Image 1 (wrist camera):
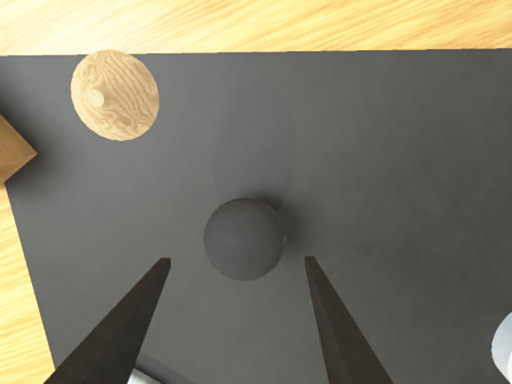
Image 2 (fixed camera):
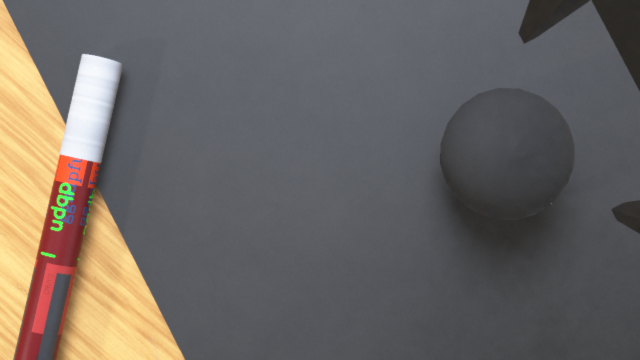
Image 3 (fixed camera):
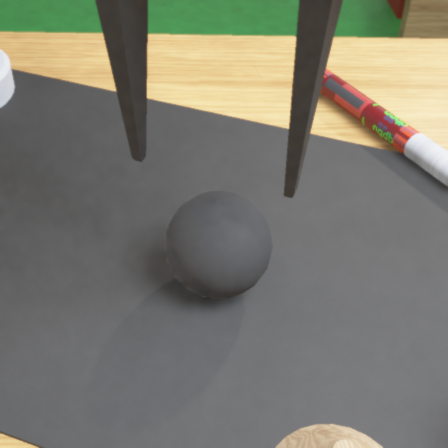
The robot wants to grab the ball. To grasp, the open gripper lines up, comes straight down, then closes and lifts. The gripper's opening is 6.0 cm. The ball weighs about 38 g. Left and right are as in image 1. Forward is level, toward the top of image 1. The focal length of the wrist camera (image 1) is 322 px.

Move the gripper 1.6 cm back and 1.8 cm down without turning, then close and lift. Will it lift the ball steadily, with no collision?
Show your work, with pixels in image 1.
Open fingertips: (181, 270) and (297, 269)
Their height above the table: 5.6 cm
Way in: clear.
Between the pads: nothing. They close 0.6 cm short of it.
Answer: No
